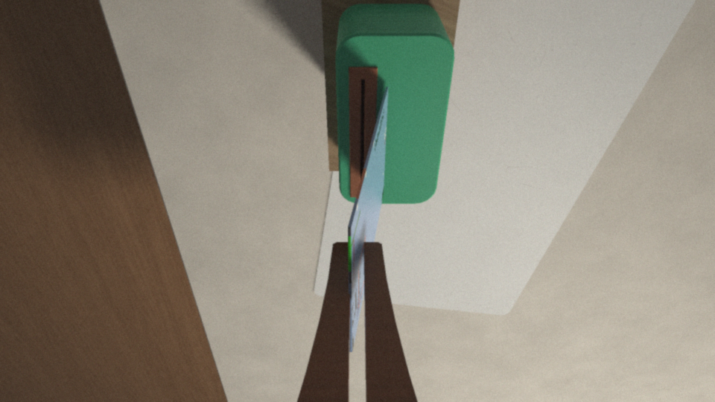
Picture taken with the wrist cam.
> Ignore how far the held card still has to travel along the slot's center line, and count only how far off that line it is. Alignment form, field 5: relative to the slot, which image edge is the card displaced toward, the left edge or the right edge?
Right edge
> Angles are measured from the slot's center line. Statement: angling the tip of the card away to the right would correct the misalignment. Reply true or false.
false
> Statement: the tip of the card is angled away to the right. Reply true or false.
true
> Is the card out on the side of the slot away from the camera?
Yes
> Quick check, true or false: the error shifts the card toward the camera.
False
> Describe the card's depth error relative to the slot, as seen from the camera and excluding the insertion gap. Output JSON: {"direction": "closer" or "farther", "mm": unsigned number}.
{"direction": "farther", "mm": 3.1}
